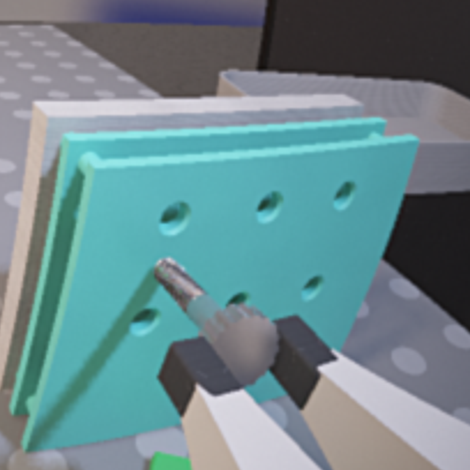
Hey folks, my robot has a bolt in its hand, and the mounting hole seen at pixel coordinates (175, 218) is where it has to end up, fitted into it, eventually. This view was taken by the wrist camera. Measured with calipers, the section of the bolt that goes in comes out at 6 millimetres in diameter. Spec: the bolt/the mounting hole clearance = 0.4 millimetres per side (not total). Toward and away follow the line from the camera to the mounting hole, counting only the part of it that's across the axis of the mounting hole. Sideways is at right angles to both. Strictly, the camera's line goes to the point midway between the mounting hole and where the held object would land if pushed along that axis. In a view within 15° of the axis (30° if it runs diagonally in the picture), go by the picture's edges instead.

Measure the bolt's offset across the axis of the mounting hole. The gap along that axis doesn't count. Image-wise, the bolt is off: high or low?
Low
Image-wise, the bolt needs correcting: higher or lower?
Higher
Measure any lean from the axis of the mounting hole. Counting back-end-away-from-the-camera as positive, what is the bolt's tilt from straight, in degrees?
-17.7 degrees
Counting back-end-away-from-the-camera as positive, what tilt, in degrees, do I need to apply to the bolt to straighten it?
17.7 degrees
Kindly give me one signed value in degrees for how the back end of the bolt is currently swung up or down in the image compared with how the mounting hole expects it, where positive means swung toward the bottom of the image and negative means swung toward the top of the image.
-2.6°
